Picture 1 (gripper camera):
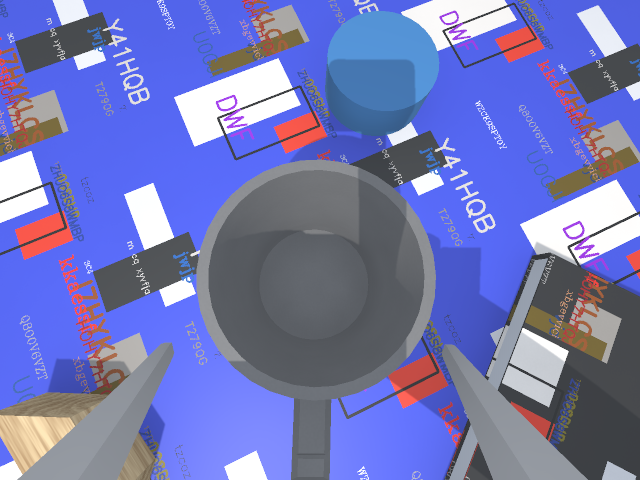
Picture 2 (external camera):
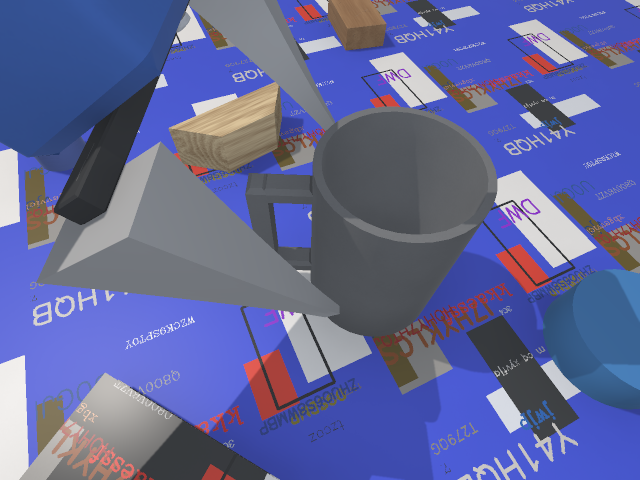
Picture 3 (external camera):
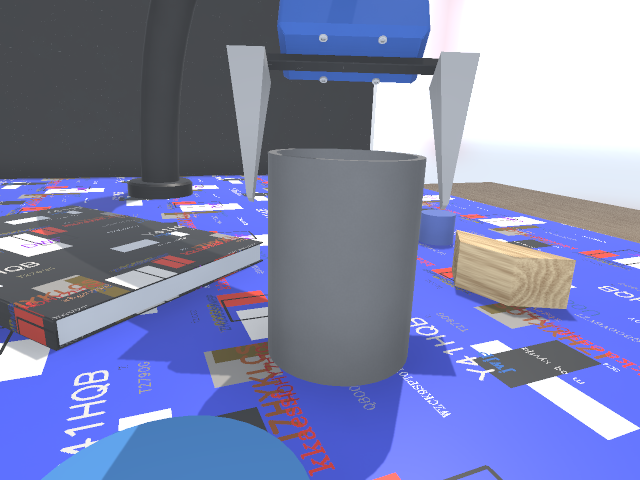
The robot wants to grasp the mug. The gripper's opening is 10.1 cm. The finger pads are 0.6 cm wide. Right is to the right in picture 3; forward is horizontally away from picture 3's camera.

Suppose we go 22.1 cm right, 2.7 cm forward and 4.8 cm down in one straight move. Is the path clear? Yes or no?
No
